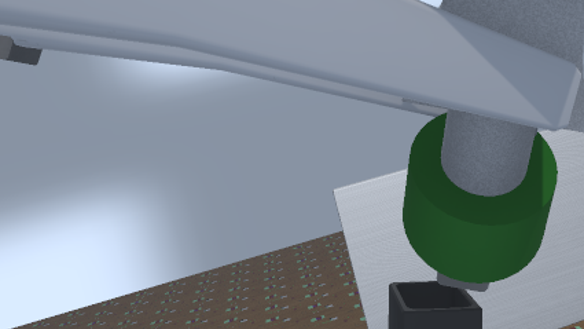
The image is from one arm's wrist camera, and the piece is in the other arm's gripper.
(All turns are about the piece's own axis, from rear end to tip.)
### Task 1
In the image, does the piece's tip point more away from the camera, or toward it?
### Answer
away
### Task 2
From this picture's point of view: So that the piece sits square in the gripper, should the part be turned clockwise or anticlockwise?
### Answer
anticlockwise
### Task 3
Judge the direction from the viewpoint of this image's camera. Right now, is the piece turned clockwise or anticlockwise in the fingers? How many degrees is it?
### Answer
clockwise, 15 deg
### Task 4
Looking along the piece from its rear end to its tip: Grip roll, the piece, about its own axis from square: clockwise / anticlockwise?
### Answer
clockwise
